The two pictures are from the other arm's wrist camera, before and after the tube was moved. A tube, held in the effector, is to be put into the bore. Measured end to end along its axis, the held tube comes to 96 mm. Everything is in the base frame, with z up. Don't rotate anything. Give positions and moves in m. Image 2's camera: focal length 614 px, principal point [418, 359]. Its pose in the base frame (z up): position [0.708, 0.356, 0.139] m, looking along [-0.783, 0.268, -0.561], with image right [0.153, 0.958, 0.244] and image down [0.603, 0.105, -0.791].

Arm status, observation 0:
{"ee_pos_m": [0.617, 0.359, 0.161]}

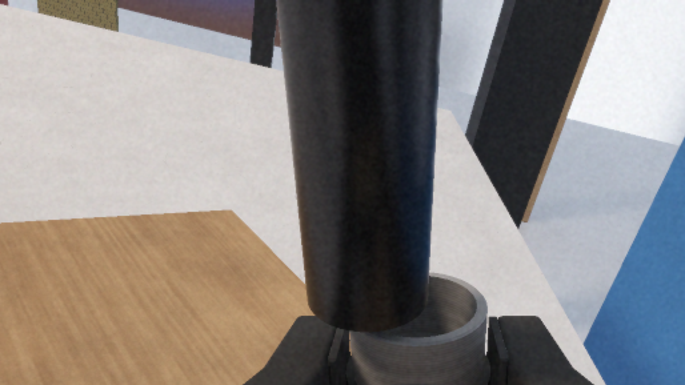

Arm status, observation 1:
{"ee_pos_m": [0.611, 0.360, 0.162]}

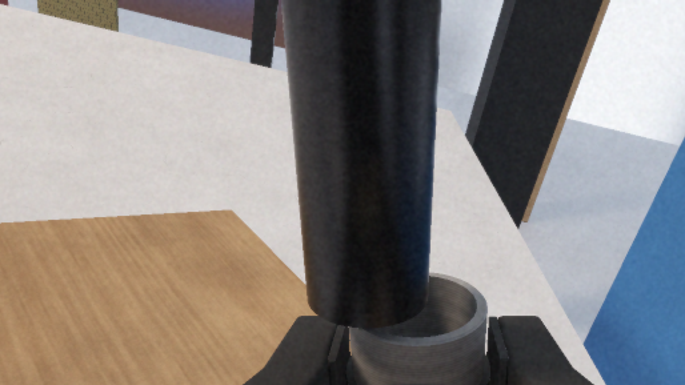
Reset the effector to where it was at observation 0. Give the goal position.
[0.617, 0.359, 0.161]
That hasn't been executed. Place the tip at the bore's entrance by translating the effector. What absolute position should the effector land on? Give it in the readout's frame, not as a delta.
[0.609, 0.370, 0.160]
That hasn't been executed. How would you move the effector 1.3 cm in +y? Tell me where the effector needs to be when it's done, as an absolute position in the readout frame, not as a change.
[0.611, 0.373, 0.162]
